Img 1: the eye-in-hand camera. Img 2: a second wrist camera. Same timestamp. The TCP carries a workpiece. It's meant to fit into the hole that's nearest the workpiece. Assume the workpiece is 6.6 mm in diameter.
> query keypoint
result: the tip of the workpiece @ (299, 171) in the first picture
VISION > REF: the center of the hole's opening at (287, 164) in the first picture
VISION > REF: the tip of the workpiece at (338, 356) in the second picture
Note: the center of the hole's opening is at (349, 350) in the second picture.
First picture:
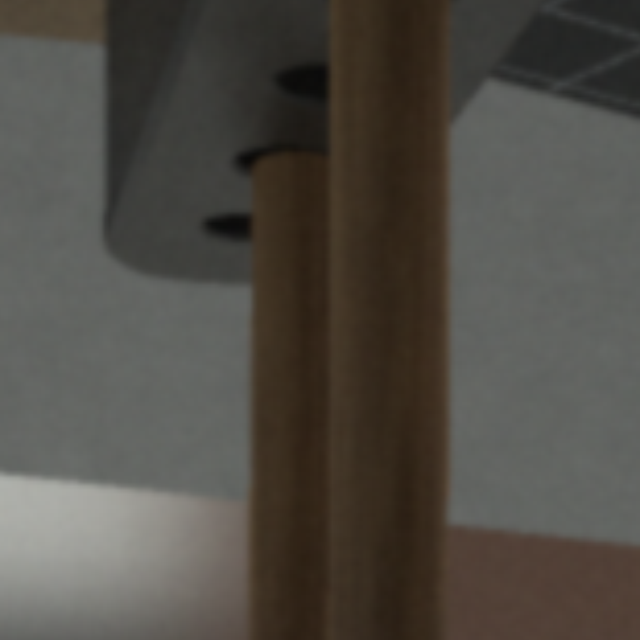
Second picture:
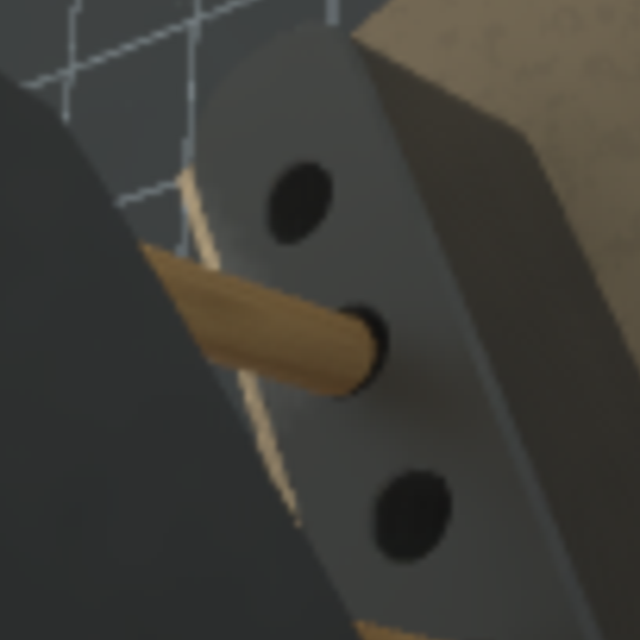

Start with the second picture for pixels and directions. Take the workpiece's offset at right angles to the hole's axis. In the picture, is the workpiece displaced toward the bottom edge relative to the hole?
Yes
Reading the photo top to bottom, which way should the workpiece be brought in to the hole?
Toward the top
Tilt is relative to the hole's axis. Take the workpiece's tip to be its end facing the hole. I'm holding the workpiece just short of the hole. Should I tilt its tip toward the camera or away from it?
Toward the camera.
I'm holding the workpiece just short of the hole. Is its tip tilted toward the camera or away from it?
Away from the camera.
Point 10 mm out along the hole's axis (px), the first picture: (286, 306)
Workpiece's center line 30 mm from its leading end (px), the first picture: (296, 590)
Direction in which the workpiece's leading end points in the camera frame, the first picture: [0.00, -0.99, 0.13]
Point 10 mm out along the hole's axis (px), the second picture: (266, 316)
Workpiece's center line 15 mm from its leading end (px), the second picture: (219, 317)
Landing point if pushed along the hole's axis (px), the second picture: (342, 358)
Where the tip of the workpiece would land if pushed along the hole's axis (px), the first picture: (299, 164)
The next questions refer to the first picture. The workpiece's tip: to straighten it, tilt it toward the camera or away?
Toward, by 6°.
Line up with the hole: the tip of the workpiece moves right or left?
Left
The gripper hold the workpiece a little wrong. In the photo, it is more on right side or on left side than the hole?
Right side
